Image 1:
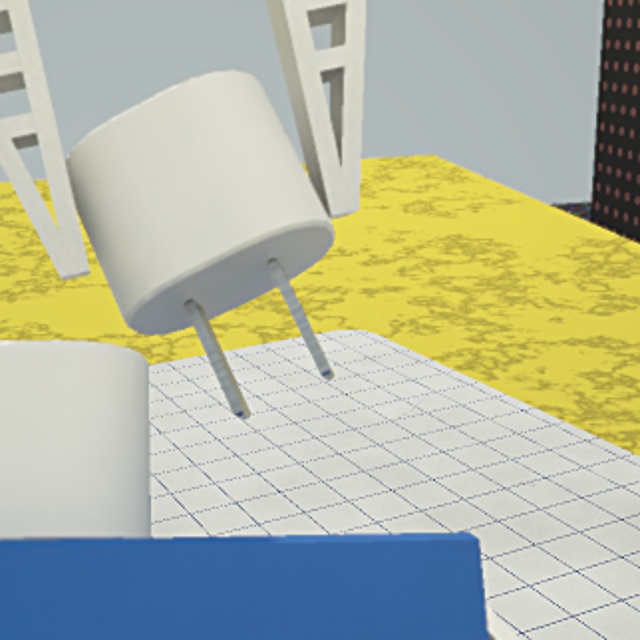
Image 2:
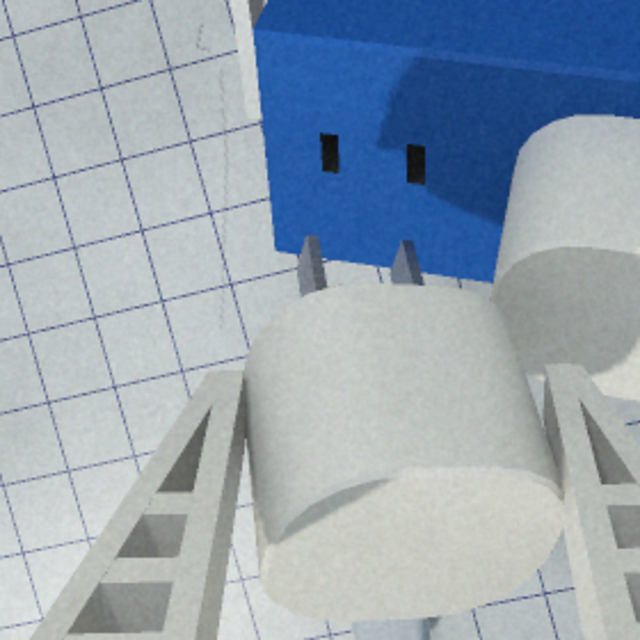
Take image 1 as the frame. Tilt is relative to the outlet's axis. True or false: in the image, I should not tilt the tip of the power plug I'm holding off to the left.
False
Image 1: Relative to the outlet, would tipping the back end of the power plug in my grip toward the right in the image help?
Yes
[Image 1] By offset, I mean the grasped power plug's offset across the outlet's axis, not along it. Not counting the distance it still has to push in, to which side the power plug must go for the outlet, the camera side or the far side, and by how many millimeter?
To the far side, 1 mm.
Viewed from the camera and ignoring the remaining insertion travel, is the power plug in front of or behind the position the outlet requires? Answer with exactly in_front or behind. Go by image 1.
in_front
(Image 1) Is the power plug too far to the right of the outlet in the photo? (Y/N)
N
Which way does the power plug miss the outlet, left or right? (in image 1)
left
